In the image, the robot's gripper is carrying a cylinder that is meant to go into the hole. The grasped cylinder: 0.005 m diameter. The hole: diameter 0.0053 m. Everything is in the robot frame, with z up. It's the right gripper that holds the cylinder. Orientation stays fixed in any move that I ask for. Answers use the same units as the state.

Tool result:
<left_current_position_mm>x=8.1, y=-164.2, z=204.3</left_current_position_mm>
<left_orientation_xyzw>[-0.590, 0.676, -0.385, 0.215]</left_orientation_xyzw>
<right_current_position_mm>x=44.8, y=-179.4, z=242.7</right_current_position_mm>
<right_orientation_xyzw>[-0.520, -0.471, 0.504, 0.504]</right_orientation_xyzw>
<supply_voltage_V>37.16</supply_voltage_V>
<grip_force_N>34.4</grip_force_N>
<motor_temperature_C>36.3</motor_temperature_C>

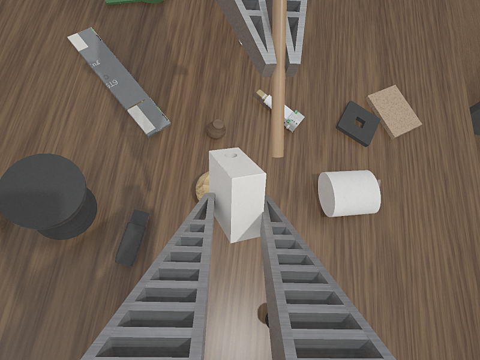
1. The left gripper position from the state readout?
x=8.1, y=-164.2, z=204.3
